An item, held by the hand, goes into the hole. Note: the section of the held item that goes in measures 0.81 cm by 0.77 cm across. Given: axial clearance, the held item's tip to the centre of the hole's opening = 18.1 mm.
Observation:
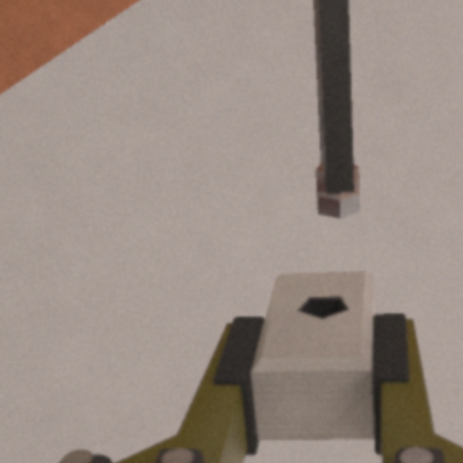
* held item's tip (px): (338, 211)
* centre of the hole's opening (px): (323, 306)
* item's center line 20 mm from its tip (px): (334, 107)
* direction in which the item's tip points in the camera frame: [0.06, 0.91, 0.42]
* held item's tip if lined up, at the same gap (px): (318, 219)
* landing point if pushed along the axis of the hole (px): (342, 296)
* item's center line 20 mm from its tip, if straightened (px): (332, 106)

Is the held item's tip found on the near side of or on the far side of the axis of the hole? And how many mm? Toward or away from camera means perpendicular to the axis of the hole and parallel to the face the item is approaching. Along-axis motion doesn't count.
3.7 mm to the far side

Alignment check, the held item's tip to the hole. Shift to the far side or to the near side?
near side

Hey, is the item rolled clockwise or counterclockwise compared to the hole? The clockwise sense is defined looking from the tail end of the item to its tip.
counterclockwise

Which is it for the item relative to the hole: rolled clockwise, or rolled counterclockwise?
counterclockwise

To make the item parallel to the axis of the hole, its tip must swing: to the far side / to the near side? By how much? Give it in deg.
1° to the near side

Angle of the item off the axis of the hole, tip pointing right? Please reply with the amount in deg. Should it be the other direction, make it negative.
-1
